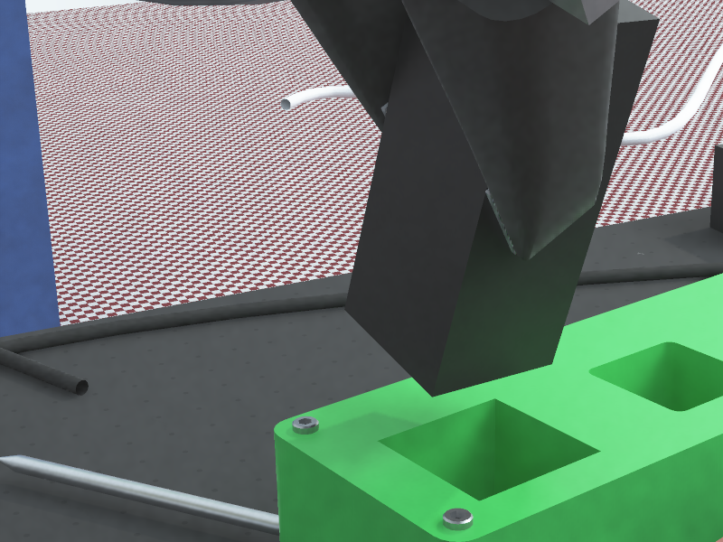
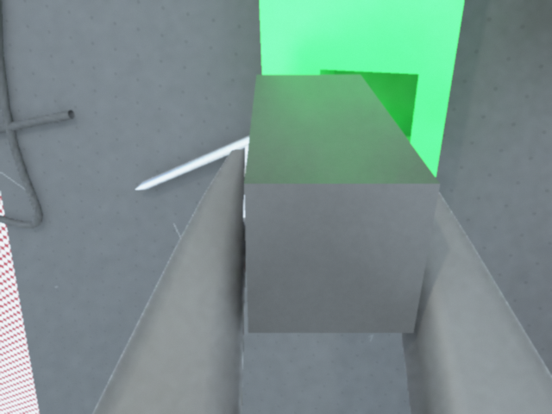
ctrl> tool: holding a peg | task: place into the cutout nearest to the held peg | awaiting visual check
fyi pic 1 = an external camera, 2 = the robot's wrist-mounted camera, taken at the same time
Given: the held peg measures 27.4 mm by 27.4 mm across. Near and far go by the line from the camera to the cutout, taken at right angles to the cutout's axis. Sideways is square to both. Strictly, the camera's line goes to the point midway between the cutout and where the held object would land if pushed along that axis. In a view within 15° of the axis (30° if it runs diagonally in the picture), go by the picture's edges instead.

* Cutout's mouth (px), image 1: (487, 446)
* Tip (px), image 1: (447, 336)
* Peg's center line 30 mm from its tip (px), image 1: (485, 193)
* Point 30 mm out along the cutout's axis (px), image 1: (488, 286)
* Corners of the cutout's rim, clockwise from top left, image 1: (377, 440), (495, 398), (601, 451), (479, 501)
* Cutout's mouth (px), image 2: (364, 118)
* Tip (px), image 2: (306, 124)
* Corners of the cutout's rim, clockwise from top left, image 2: (319, 69), (419, 74), (407, 164), (317, 156)
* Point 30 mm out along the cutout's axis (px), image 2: (350, 160)
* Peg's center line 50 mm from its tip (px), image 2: (324, 211)
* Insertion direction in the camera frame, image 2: [0.28, -0.49, 0.83]
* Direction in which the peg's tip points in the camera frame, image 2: [0.00, -0.46, 0.89]
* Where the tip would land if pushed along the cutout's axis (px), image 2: (318, 106)
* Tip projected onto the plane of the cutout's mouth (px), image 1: (448, 414)
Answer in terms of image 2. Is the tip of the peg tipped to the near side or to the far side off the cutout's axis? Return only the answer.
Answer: Far side
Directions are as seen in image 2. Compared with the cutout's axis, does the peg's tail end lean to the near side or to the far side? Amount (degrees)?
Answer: Near side, 8.9°
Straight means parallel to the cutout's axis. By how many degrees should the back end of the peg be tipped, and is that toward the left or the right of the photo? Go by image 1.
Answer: 12.7°, toward the left.
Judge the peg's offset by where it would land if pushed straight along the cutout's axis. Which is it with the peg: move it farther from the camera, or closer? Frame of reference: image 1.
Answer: Move it closer to the camera, 12.6 mm.
